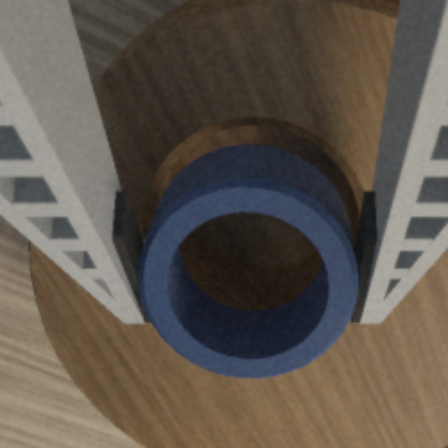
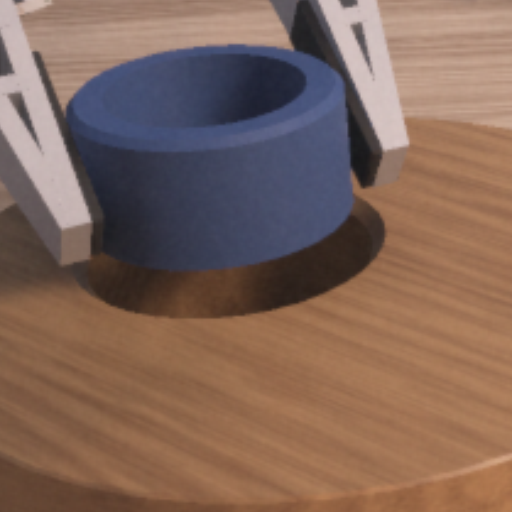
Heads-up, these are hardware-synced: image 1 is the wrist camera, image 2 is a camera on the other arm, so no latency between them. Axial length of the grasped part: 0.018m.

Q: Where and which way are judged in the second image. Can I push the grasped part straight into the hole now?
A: Yes. It's lined up and straight, so push it straight in.
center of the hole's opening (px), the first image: x=257, y=236
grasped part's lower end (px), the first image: x=252, y=246
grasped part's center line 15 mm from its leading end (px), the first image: x=249, y=282
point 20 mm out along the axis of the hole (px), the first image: x=253, y=283
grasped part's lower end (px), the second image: x=220, y=208
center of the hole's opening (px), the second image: x=229, y=241
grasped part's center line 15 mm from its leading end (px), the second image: x=207, y=108
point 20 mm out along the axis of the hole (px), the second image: x=214, y=110
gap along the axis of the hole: 5.3 mm
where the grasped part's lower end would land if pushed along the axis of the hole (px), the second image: x=224, y=241
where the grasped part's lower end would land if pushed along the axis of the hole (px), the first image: x=253, y=234

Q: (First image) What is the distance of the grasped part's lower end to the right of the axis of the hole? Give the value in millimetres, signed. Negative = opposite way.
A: -0.8

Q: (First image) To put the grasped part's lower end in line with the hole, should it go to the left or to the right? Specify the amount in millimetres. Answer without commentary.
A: right, 0.8 mm

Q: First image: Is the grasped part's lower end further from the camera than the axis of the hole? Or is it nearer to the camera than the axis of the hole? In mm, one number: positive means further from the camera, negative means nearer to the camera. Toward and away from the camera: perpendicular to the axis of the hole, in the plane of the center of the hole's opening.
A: -0.3
